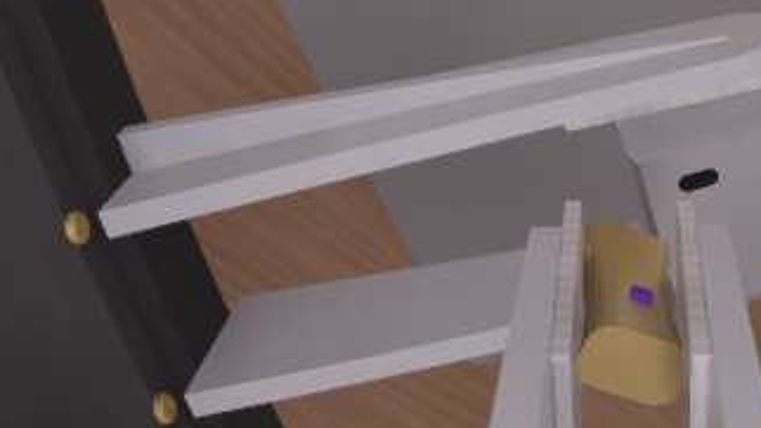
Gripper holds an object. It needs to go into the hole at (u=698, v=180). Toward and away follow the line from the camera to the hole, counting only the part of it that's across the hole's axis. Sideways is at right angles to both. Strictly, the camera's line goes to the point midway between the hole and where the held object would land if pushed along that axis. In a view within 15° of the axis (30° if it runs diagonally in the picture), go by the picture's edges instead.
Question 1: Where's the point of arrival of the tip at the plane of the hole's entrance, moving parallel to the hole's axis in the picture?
(612, 212)

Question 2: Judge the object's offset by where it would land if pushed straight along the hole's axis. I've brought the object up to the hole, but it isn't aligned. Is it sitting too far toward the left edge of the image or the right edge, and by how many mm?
The left edge, 11.9 mm

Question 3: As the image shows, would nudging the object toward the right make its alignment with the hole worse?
No

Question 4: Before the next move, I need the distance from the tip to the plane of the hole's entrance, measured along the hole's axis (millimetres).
5.5

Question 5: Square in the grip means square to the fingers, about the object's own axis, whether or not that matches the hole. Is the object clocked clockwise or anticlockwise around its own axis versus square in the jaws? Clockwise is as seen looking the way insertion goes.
Clockwise

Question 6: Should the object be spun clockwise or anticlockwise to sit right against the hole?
anticlockwise

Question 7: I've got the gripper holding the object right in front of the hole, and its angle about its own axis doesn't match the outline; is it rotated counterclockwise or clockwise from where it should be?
It's rotated 37° clockwise from where it should be.

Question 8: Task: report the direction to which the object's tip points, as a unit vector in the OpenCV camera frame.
[-0.09, -0.37, 0.93]

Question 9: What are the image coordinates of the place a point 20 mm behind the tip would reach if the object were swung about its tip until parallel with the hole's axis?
(642, 307)

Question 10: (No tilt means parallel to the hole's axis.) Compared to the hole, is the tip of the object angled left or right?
Right.

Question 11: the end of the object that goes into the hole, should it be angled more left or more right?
left

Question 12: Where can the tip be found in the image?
(618, 230)

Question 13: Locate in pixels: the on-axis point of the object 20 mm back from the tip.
(627, 311)

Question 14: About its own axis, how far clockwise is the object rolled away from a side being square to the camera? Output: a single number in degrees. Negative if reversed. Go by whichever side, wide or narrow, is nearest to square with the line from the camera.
29

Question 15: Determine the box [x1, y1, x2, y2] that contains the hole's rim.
[678, 168, 718, 192]

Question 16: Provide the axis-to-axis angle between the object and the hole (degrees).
5
